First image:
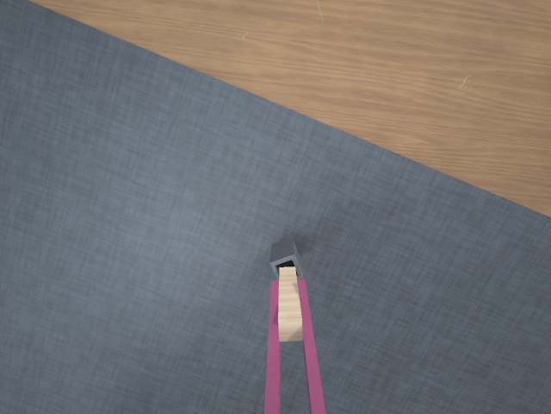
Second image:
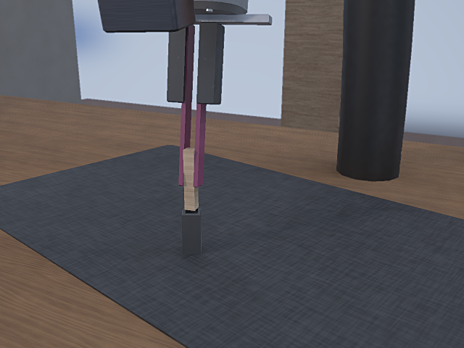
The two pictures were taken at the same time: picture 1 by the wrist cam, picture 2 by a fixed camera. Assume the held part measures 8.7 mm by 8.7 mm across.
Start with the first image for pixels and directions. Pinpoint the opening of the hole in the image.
[286, 270]
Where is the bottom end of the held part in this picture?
[287, 274]
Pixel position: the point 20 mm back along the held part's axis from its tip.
[288, 291]
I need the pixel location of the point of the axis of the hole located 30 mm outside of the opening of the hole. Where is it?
[287, 297]
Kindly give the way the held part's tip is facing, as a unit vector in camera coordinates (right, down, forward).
[0.02, -0.16, 0.99]
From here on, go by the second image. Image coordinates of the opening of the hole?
[191, 211]
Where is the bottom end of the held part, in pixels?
[191, 208]
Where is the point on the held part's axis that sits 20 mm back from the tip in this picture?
[191, 185]
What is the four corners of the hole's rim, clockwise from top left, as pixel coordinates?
[185, 208], [198, 208], [197, 213], [184, 213]
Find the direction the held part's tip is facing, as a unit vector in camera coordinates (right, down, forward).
[-0.01, 0.95, 0.31]
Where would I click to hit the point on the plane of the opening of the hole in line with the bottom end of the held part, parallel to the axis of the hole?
[191, 210]
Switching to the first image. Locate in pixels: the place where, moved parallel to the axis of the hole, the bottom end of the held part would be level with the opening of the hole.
[287, 273]
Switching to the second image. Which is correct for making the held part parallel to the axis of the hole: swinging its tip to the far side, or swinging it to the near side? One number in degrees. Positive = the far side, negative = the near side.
0
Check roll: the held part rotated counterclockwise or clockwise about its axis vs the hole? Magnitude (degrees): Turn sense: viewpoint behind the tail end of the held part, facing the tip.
Clockwise, 17°
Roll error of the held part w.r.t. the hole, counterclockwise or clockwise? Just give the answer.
Clockwise
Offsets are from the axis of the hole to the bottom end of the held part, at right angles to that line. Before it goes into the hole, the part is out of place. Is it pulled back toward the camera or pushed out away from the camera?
Pushed out
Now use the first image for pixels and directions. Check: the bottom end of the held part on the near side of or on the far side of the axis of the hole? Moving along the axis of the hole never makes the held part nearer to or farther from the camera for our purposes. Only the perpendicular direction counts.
Far side
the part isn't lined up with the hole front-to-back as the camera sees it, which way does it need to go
forward, toward the camera
